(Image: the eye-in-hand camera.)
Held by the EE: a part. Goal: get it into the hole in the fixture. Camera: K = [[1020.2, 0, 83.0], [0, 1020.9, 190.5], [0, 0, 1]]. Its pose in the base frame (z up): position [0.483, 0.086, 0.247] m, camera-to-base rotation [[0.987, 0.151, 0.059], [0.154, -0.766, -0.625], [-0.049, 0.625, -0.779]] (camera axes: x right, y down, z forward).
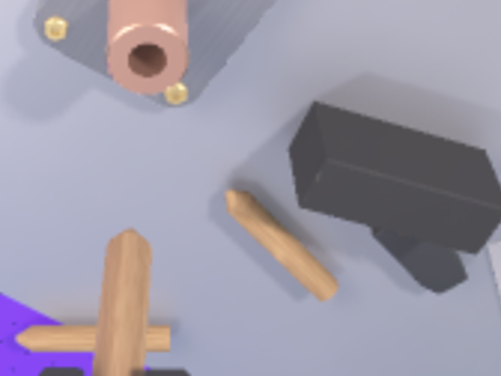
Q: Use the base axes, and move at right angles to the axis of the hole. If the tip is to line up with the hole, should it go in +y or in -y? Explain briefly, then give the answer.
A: Move right ≈ 2.7 mm, along [0.98, 0.18, 0.00]
Move away from the camera ≈ -2.7 mm, along [0.18, -0.98, 0.00]
y: 2.7 × 0.18 + -2.7 × -0.98 = 3.1 mm
So: +y

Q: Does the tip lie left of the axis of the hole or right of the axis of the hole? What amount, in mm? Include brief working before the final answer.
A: Tip at (130, 232), hole at (147, 60)
Gap along the axis ≈ 49.7 mm
Pushed straight in, it lands at (133, 72)
Its miss has a component of 13.4 px left
Scale that way ≈ 4.95 px/mm
Offset = 13.4 / 4.95 = 2.7 mm
So: left, 2.7 mm

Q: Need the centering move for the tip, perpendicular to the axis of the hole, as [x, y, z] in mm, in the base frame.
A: [2.2, 3.2, 0.0]

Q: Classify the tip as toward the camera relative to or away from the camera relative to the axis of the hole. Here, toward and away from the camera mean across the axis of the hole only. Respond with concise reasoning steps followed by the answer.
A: Tip at (130, 232), hole at (147, 60)
Gap along the axis ≈ 49.7 mm
Pushed straight in, it lands at (133, 72)
Its miss has a component of 11.6 px away from the camera
Scale that way ≈ 4.23 px/mm
Offset = 11.6 / 4.23 = 2.7 mm
So: away

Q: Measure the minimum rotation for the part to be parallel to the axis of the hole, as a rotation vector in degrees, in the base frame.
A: [0, 3, 0]

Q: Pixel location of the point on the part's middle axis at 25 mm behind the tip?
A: (120, 343)

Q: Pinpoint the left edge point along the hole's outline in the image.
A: (127, 60)

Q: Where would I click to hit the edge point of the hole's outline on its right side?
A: (167, 60)

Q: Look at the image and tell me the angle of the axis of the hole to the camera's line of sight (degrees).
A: 31°
